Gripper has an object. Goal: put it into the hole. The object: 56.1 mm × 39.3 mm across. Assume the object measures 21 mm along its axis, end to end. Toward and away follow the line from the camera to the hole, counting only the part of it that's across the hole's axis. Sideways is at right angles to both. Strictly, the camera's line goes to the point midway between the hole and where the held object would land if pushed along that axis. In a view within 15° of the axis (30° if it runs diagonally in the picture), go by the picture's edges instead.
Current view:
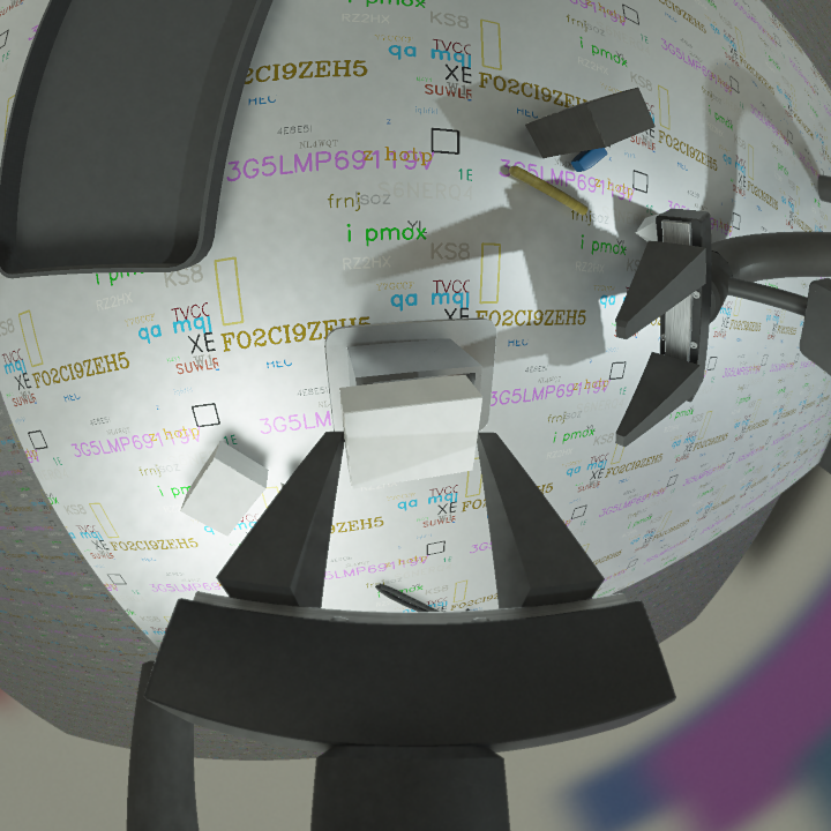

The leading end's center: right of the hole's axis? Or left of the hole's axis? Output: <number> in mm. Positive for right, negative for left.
-8.3
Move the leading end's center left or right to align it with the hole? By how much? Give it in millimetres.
8.3 mm right
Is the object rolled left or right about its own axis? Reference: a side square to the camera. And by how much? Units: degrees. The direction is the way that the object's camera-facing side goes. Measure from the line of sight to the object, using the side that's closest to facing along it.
19° right
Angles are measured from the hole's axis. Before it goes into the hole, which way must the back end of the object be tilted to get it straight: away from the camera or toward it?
The back end must be tilted 4° toward the camera.
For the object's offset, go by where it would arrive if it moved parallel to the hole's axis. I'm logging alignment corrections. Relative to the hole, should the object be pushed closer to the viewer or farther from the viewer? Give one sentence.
It should be pushed farther from the viewer.
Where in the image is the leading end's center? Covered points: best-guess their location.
(404, 418)
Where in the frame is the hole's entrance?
(421, 414)
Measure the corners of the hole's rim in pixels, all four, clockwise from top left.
(362, 383), (475, 372), (470, 440), (368, 454)
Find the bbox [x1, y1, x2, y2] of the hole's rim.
[362, 372, 475, 454]
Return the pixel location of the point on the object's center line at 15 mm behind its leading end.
(411, 437)
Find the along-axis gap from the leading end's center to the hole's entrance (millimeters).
16.0
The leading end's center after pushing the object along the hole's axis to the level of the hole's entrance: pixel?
(396, 403)
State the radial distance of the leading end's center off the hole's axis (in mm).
14.6
